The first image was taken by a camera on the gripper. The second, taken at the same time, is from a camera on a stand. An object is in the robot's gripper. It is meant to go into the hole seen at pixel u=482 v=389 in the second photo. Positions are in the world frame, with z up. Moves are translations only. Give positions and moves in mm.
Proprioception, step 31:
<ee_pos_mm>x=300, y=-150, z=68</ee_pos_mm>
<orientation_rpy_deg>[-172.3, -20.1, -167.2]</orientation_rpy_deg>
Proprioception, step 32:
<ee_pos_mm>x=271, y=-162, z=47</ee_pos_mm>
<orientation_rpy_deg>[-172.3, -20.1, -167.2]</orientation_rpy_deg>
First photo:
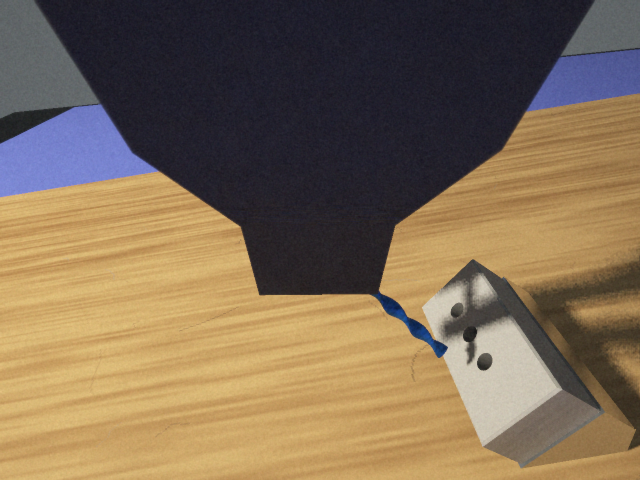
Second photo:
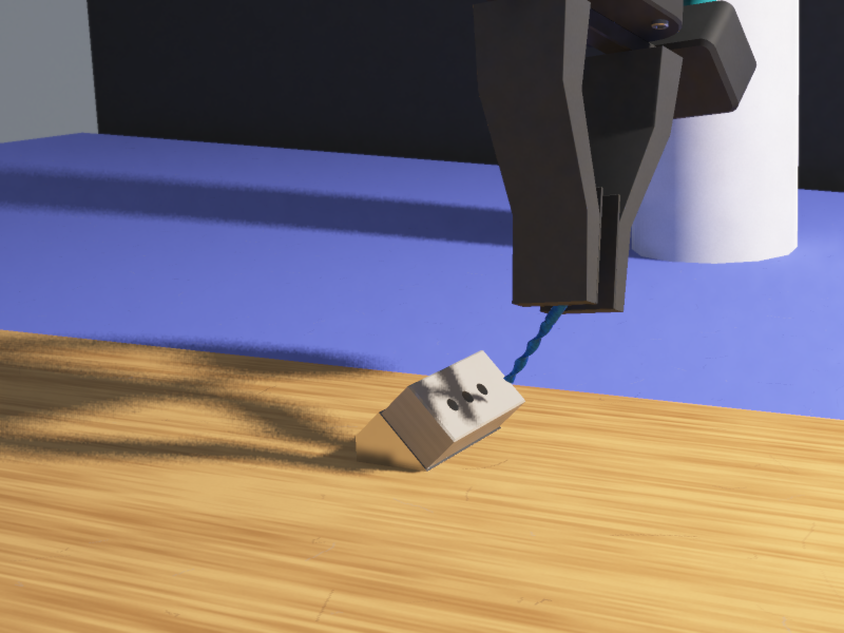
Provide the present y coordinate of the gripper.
-162 mm
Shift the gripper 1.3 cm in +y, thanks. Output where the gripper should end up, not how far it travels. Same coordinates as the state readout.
x=271, y=-149, z=47
